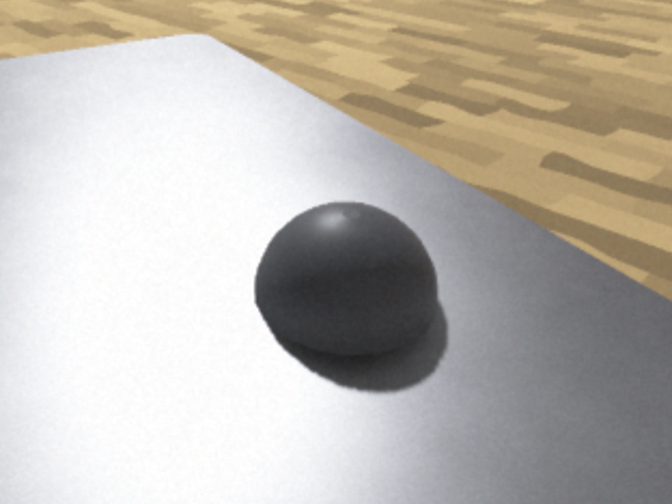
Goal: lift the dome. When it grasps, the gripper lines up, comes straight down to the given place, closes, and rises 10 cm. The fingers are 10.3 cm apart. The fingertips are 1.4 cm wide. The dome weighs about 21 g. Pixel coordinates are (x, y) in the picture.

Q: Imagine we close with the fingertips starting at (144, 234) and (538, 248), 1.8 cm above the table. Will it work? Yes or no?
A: No
